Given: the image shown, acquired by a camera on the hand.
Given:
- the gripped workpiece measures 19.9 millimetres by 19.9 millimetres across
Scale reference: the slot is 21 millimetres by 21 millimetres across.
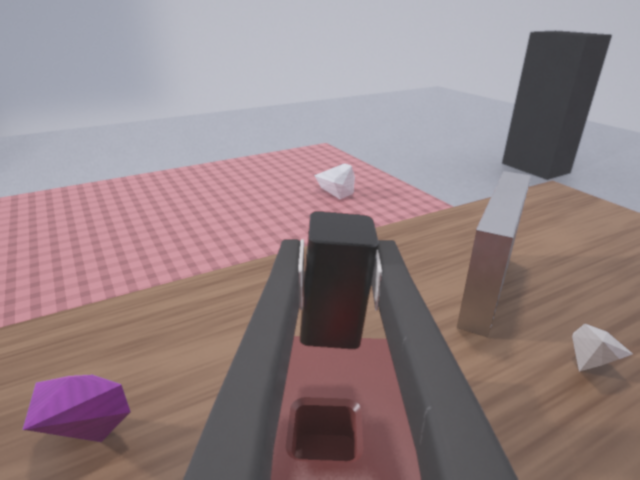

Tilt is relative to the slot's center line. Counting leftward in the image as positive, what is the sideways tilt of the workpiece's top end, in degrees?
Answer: -4.7°

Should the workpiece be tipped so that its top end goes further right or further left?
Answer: left

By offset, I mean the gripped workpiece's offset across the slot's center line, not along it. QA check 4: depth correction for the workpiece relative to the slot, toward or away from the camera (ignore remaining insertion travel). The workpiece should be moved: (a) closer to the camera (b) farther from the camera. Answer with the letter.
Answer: a

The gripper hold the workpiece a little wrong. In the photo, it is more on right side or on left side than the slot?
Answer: Right side

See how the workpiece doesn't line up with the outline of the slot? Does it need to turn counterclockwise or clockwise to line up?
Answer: clockwise

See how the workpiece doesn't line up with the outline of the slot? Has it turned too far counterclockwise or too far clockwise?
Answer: counterclockwise
